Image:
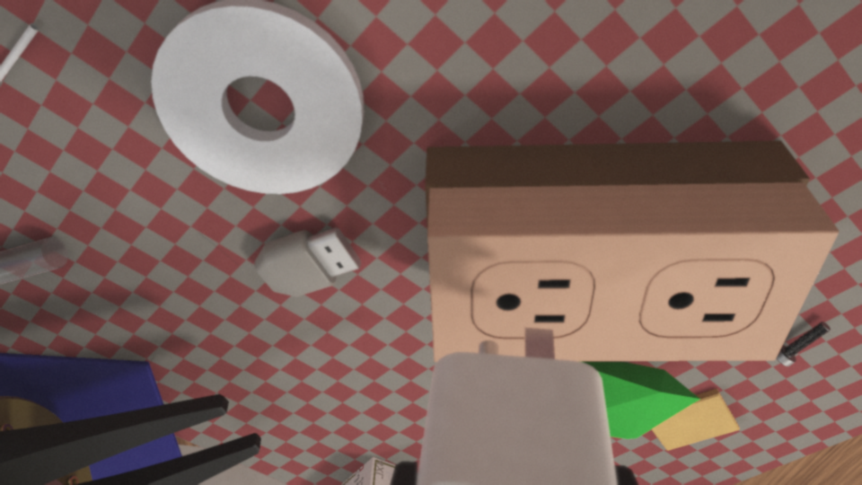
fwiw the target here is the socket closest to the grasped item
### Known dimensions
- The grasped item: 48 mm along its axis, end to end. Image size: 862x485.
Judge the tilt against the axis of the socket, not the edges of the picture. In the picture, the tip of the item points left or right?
right
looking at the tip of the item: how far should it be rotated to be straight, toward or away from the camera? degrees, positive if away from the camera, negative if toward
-6°
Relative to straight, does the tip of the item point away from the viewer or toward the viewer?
away
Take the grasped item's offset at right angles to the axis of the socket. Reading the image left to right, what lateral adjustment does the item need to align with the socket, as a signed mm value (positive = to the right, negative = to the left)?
+5.6 mm
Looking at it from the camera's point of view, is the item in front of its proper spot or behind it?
front
